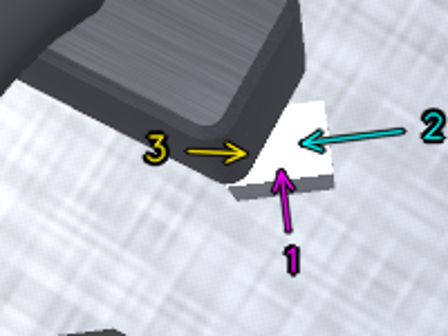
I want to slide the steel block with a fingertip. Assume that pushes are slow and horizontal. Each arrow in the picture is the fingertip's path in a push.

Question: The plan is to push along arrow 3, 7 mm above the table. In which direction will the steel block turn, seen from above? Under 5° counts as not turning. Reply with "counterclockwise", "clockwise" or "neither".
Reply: neither
